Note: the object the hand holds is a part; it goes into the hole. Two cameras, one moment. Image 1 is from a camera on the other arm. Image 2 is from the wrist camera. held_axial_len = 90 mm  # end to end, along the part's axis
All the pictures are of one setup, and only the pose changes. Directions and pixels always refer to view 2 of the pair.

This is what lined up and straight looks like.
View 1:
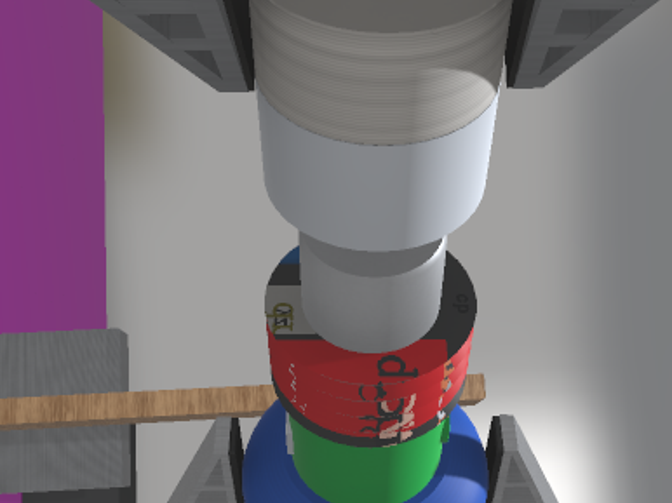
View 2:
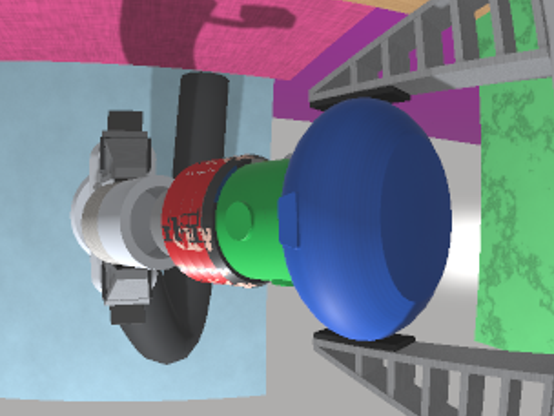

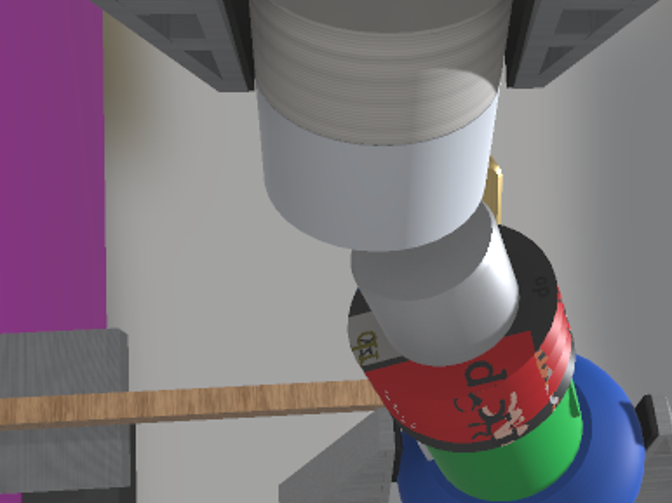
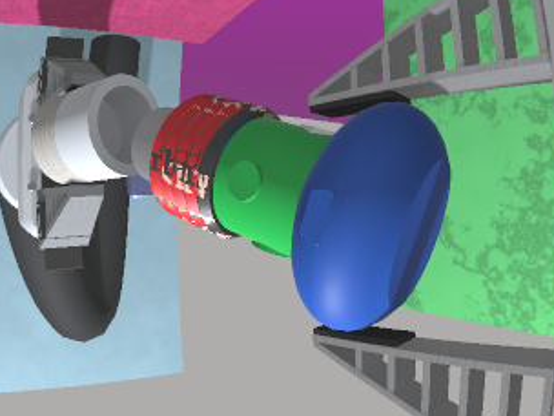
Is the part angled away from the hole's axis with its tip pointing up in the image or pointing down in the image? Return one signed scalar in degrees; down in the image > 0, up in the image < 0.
-18.1
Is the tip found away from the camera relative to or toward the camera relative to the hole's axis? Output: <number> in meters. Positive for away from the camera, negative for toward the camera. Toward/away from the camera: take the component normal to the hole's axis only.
0.0033

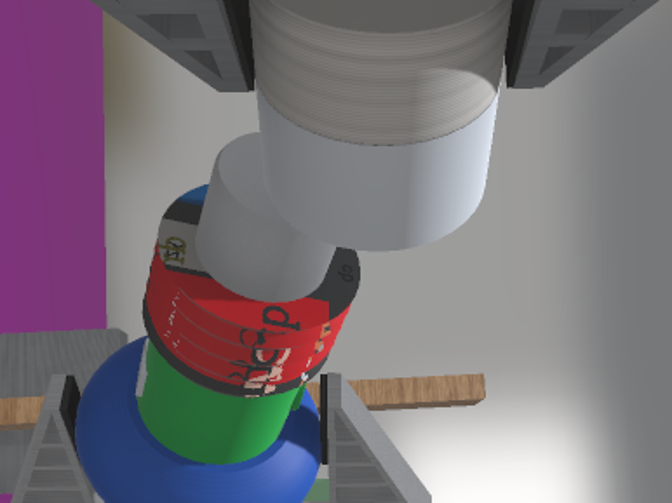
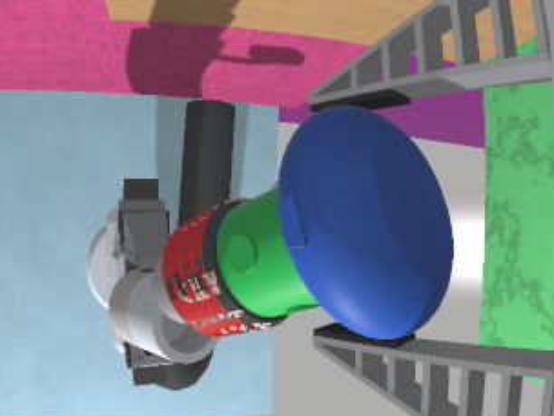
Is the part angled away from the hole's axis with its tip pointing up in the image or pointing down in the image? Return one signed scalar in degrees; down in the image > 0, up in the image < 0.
16.4
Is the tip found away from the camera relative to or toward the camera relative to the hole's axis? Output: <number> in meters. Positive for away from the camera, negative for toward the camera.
-0.0156

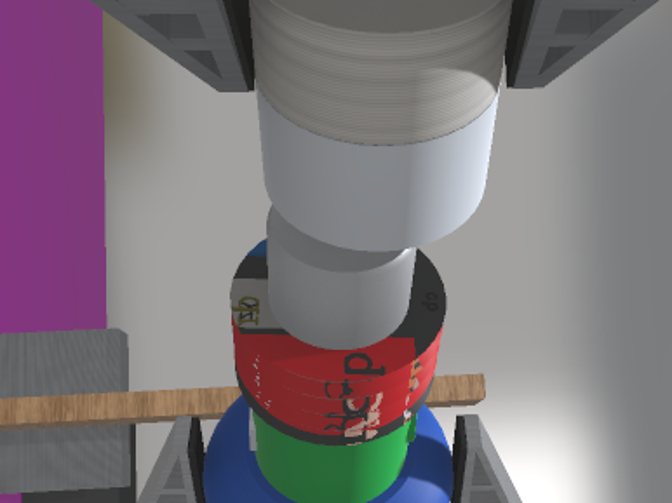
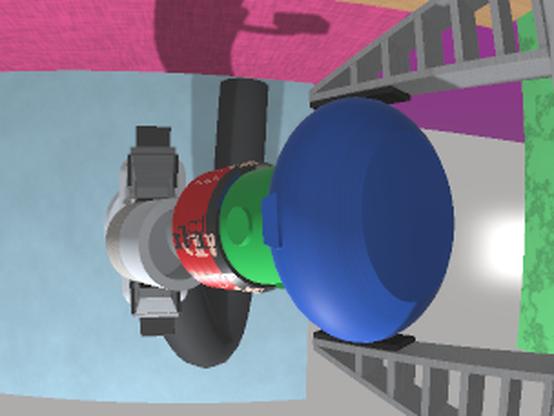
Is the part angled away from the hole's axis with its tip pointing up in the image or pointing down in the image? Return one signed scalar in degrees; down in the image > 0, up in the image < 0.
2.3
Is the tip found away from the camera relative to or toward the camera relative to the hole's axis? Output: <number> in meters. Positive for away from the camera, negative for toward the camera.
0.0009

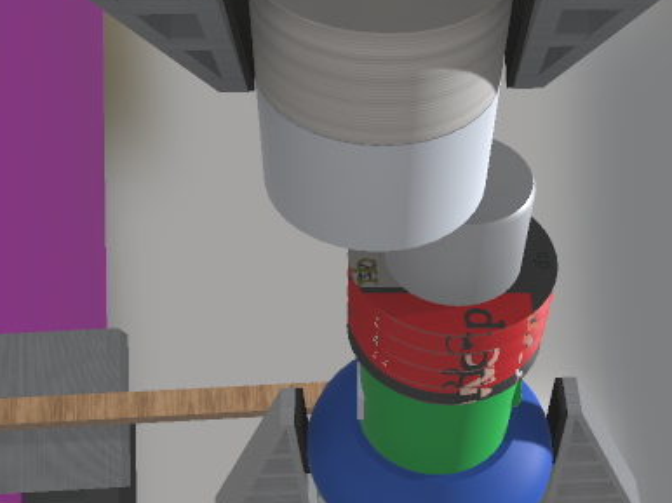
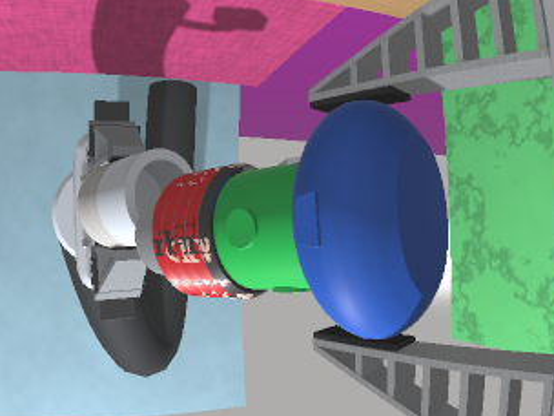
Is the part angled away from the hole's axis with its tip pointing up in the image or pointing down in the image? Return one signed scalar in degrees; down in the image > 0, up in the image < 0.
0.2
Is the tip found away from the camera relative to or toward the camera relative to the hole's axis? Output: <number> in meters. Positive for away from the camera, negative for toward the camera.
-0.0086

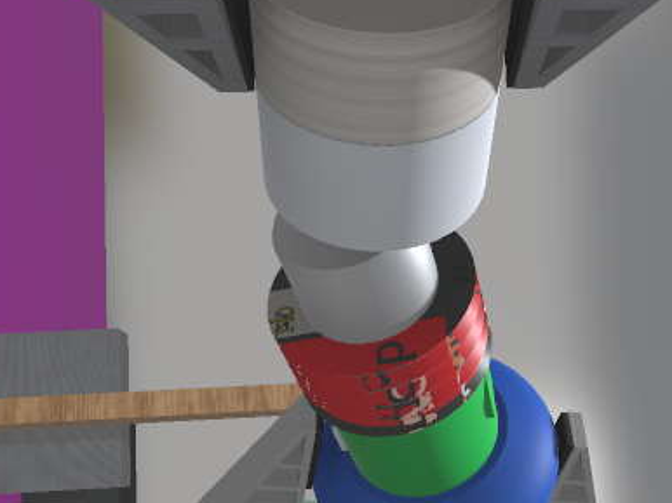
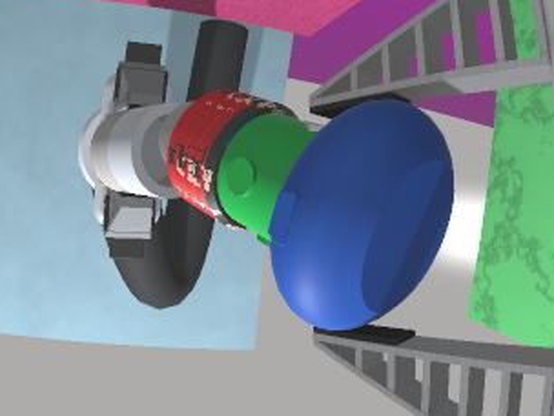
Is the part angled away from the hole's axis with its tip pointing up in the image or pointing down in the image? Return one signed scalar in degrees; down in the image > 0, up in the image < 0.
-14.9
